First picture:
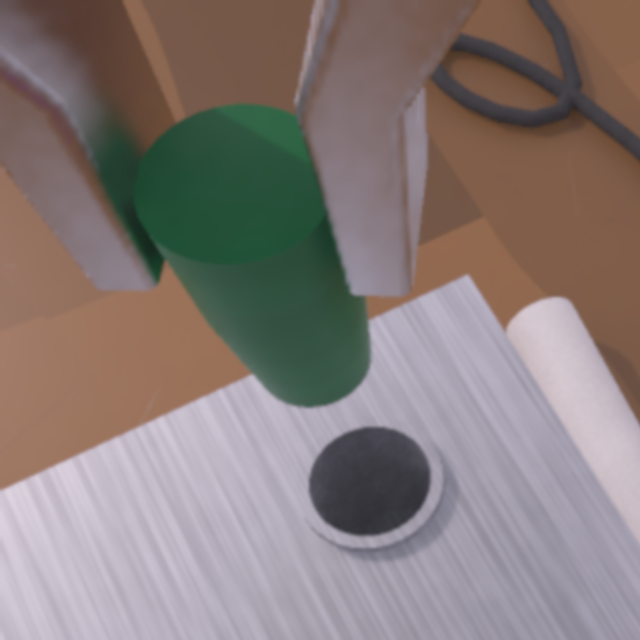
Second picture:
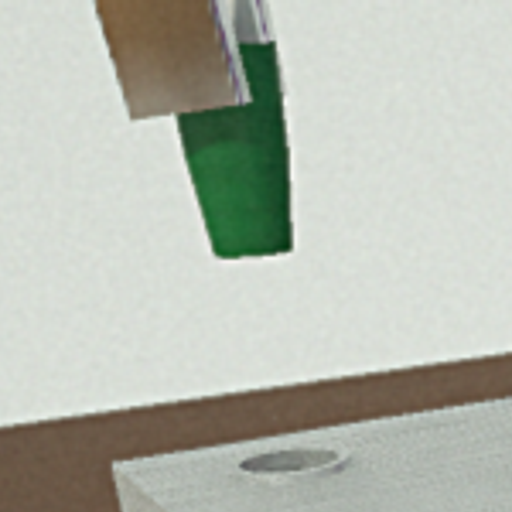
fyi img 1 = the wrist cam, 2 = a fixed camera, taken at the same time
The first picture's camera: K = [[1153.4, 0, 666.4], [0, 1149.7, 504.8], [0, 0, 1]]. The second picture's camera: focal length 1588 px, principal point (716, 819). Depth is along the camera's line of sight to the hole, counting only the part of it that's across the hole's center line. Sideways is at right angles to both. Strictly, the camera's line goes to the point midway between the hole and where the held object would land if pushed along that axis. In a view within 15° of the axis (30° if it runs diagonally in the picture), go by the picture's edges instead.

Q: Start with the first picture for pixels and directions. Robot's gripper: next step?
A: It's lined up and straight, so slide it straight in.
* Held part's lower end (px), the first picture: (314, 357)
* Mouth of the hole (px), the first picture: (370, 480)
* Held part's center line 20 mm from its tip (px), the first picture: (253, 220)
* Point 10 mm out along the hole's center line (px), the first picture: (352, 441)
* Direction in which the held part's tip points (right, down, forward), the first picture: [-0.06, 0.39, 0.92]
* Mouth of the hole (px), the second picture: (289, 460)
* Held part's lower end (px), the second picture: (254, 253)
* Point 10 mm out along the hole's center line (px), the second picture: (277, 386)
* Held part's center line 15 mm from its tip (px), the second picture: (232, 128)
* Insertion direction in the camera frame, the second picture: [0.05, 0.89, 0.44]
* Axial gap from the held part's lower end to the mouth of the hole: 27.1 mm
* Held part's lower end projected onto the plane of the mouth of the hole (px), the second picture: (289, 460)
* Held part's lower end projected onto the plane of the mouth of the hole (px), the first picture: (370, 480)
